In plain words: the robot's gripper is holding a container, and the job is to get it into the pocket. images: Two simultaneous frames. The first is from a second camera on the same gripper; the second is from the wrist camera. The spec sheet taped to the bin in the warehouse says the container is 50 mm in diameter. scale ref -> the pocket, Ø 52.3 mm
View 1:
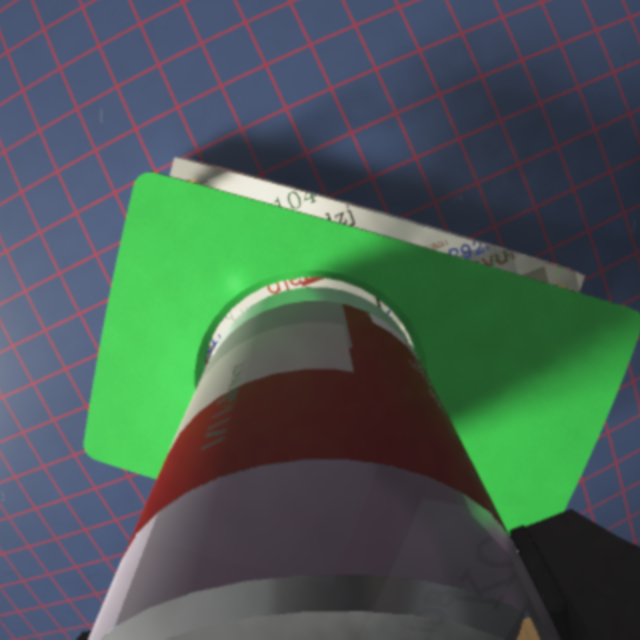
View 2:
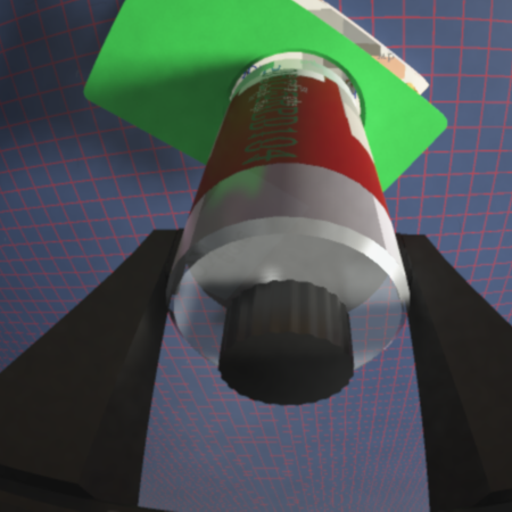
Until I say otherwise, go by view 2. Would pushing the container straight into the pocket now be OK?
Yes. It's lined up and straight, so slide it straight in.
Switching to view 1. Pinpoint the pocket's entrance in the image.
(311, 385)
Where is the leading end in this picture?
(313, 387)
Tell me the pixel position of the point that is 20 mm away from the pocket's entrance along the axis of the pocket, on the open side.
(311, 421)
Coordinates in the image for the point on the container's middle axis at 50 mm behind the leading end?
(317, 503)
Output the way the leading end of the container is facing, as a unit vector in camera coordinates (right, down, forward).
[-0.01, -0.17, 0.99]
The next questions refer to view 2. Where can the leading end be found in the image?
(292, 118)
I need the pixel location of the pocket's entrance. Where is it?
(294, 117)
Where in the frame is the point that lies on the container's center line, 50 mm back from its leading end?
(290, 187)
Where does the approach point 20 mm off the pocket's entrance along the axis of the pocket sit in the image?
(294, 140)
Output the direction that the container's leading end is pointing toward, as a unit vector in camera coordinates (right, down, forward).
[0.02, -0.63, 0.77]
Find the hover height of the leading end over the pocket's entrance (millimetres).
1 mm
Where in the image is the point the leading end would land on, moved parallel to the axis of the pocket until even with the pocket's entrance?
(292, 117)
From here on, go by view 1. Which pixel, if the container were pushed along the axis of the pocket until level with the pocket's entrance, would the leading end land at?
(313, 385)
